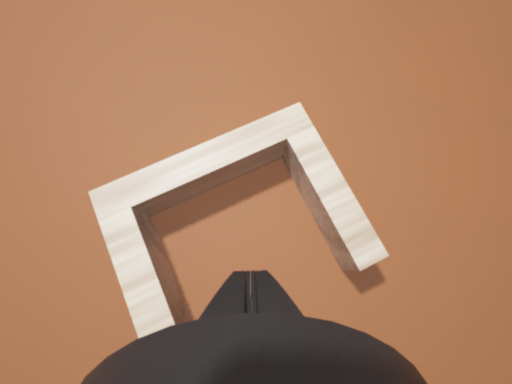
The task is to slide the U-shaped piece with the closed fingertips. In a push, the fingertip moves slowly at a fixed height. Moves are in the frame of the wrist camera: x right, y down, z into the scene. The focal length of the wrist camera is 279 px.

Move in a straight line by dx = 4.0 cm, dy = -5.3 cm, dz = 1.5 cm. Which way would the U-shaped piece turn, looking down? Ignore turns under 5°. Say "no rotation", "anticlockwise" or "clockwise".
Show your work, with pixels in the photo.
The push goes from (250, 275) to (335, 152).
In the photo, it goes mostly up.
The center of mass is at (228, 207). Projected to the push's height, it's at (226, 203).
The push's line passes right of the center of mass.
Pushing up, right of the center of mass, turns it counterclockwise.
Answer: anticlockwise
